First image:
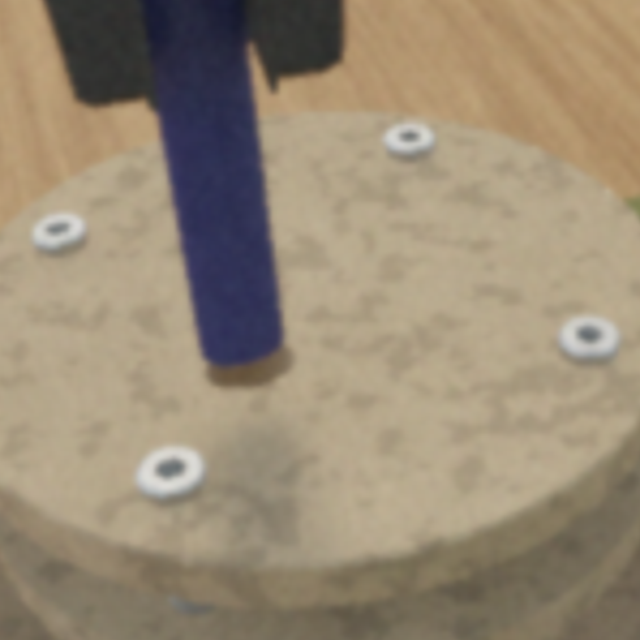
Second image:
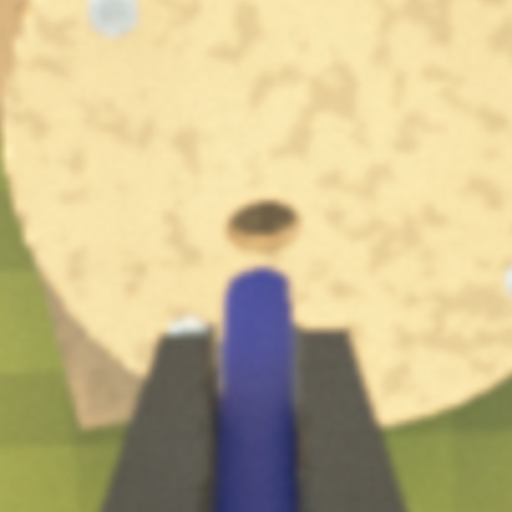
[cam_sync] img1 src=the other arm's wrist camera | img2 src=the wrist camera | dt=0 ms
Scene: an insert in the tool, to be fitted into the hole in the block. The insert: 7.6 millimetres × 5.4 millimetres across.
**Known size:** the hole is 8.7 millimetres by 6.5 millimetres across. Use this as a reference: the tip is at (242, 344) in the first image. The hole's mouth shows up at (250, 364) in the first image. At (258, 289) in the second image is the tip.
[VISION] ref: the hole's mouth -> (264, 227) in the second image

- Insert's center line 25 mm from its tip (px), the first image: (201, 74)
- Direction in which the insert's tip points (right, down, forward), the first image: [0.04, 0.72, 0.69]
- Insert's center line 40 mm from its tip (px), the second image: (256, 476)
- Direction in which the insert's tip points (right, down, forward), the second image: [-0.03, -0.44, 0.90]
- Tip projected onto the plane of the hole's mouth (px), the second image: (258, 266)
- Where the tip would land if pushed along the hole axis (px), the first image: (251, 399)

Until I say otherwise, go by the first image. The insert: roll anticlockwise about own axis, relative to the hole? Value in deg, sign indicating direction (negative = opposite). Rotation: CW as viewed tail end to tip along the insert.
+1

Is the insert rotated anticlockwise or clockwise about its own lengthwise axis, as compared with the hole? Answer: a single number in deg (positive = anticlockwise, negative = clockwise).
+1

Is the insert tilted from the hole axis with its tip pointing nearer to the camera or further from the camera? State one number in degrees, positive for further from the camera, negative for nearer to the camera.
0

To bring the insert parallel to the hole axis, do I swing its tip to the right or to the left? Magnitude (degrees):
0 deg

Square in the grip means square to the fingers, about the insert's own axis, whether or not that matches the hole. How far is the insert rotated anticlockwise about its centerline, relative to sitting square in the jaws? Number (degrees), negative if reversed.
+10

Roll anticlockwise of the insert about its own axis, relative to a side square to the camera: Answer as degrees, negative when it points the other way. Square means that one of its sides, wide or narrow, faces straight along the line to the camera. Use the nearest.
+14

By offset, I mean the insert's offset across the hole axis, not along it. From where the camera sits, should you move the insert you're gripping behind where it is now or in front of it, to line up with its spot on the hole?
Behind

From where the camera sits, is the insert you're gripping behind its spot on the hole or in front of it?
In front
